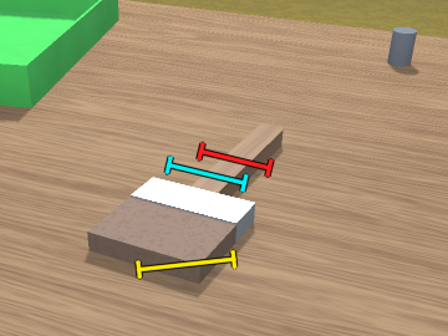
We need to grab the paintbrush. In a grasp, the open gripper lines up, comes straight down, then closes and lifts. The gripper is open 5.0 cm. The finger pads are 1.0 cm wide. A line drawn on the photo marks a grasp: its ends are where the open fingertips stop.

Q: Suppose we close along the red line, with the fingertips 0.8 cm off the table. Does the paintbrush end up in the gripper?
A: Yes.
